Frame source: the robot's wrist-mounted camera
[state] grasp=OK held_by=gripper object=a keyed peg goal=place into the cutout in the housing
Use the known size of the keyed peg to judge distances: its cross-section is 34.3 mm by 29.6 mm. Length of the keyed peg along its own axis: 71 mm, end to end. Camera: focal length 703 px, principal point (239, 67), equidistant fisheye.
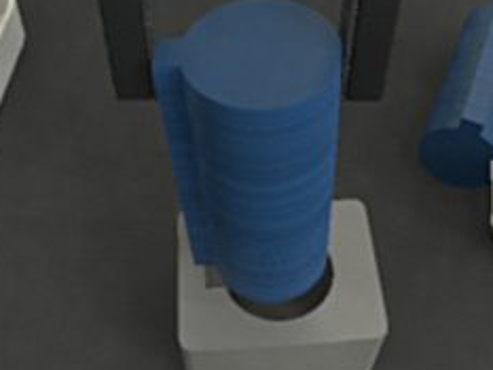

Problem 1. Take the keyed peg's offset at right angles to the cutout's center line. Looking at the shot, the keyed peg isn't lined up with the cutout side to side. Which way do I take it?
Right
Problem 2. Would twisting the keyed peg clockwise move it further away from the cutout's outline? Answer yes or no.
Yes
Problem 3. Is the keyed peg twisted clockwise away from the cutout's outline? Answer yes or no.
Yes
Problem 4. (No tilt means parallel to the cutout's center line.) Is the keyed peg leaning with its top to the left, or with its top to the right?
Top to the left
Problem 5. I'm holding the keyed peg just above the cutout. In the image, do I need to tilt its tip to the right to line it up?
No
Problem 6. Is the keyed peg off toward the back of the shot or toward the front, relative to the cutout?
Toward the back
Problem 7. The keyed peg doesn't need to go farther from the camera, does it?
No, it doesn't.
